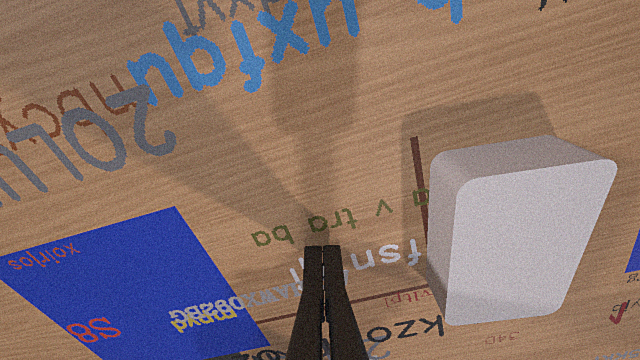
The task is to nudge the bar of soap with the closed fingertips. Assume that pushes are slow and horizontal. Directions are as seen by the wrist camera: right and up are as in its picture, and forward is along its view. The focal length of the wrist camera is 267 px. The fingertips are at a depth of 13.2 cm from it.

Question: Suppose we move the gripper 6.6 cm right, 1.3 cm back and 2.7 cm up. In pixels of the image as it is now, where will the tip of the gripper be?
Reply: (471, 204)

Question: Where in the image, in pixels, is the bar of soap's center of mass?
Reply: (498, 238)

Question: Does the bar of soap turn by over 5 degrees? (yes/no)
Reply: yes

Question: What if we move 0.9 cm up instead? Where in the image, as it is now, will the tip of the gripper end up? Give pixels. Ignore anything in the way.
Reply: (322, 237)

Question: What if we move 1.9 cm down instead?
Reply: (322, 293)
